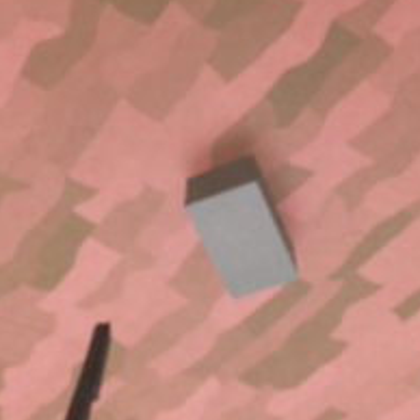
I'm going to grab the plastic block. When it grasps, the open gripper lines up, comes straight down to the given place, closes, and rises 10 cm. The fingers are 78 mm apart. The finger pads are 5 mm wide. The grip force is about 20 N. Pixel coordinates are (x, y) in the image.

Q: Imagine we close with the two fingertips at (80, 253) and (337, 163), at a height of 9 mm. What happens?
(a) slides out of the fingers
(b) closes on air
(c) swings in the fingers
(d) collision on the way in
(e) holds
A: e
